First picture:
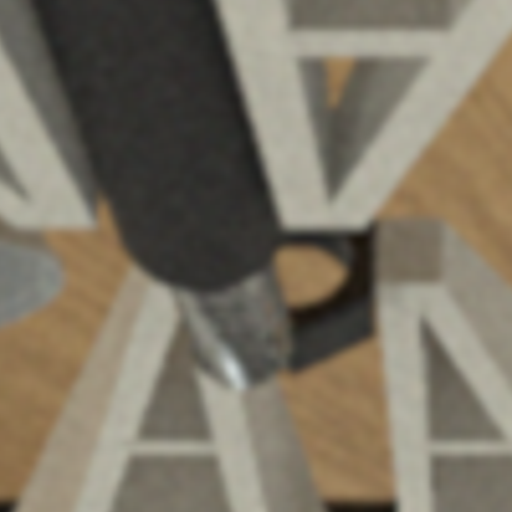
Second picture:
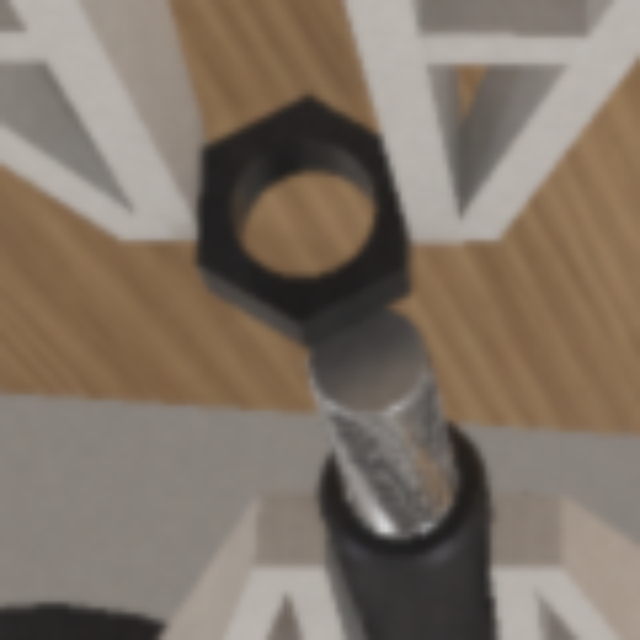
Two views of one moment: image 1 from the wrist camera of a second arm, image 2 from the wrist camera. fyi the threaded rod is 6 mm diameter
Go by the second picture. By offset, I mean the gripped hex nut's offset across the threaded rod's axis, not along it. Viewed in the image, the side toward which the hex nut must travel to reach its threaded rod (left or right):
Right
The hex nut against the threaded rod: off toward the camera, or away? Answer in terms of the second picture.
away
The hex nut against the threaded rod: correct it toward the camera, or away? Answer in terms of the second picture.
toward the camera
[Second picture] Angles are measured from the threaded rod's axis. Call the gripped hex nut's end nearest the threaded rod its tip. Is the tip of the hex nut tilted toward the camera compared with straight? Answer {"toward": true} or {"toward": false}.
{"toward": false}
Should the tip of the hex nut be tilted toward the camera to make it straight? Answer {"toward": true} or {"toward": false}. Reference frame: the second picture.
{"toward": true}
